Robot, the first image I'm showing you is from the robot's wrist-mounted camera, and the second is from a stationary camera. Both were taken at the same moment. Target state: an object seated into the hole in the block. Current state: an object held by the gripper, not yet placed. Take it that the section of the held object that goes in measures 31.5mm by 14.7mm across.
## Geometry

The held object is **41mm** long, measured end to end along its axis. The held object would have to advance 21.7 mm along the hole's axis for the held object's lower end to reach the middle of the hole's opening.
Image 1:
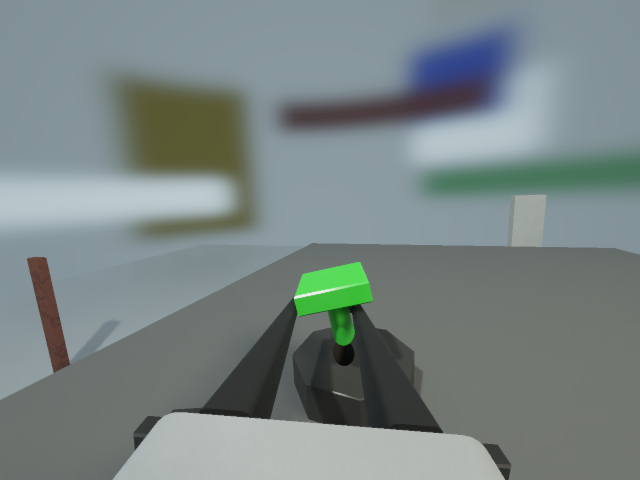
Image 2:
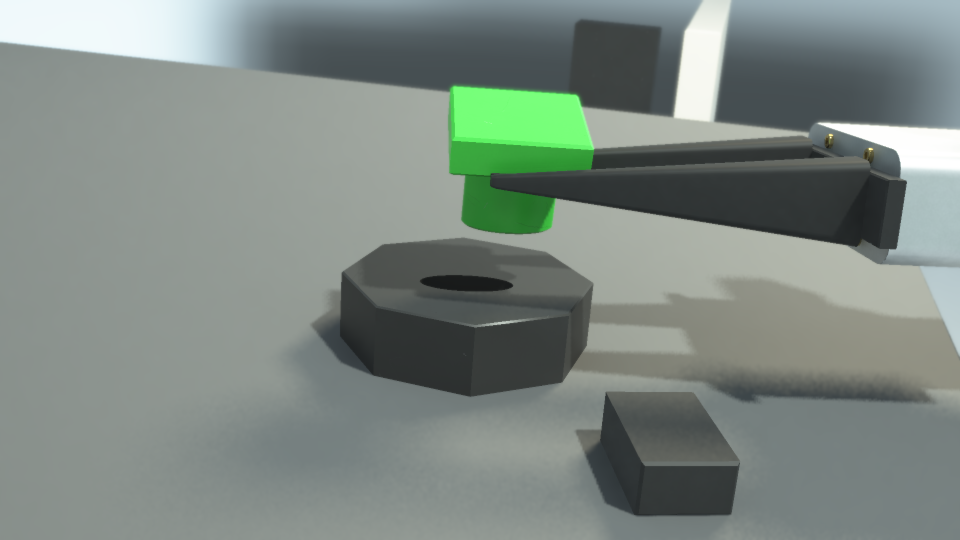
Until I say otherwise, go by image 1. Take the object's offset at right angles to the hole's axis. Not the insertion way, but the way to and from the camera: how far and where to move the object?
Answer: 12.3 mm farther from the camera
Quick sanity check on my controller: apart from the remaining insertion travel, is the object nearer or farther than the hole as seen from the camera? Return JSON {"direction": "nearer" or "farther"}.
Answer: {"direction": "nearer"}
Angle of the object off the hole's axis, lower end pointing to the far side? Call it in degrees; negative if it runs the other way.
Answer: 1.0
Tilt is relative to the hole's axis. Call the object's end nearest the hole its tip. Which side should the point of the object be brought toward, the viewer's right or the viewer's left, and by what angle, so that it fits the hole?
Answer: The viewer's left, 10.8°
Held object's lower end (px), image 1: (344, 333)
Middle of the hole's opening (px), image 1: (343, 351)
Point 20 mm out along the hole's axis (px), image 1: (342, 326)
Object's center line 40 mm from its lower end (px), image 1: (330, 278)
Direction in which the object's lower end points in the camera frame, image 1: [0.23, 0.96, 0.16]
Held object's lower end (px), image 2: (506, 225)
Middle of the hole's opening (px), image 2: (466, 283)
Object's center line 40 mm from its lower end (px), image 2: (518, 117)
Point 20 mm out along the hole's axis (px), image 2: (470, 228)
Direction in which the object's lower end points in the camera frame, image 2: [-0.09, 0.86, 0.50]
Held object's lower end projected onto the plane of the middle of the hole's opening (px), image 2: (501, 284)
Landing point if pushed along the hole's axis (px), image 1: (345, 362)
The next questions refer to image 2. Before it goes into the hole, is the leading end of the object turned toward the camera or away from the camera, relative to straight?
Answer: away
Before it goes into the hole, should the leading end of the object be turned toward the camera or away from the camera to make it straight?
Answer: toward
